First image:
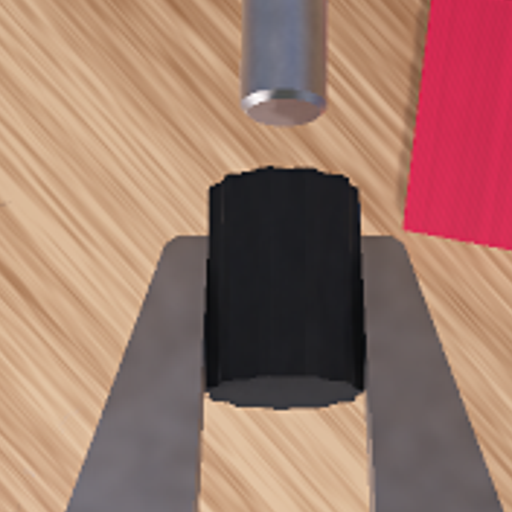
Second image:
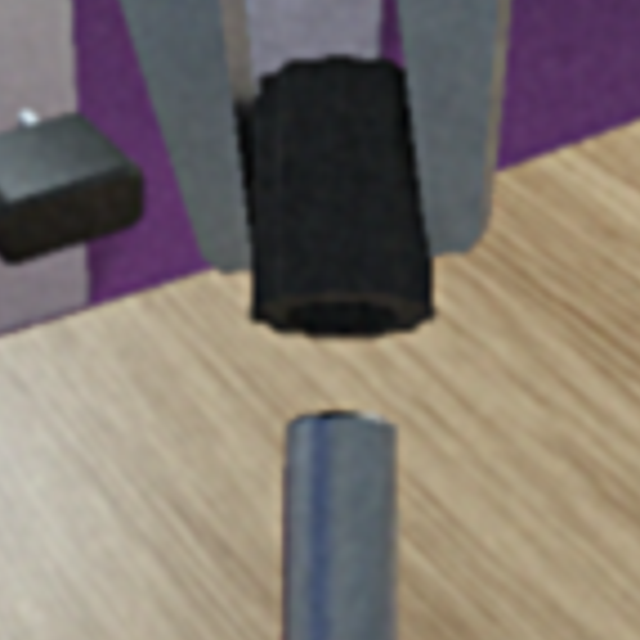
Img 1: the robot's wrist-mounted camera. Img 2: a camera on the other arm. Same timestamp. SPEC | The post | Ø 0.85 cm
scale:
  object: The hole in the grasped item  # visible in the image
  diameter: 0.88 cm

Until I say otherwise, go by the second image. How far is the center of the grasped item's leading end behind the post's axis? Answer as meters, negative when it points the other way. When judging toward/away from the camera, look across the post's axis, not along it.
0.0000
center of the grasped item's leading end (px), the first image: [284, 192]
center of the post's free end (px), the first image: [284, 112]
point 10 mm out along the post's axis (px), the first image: [284, 211]
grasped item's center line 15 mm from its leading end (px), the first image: [284, 350]
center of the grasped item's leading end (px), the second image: [341, 317]
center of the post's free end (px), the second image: [341, 420]
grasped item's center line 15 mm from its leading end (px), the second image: [342, 135]
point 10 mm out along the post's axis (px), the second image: [341, 292]
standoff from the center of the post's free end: 0.0081 m
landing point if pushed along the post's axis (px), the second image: [341, 420]
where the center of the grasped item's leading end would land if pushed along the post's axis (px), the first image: [284, 112]
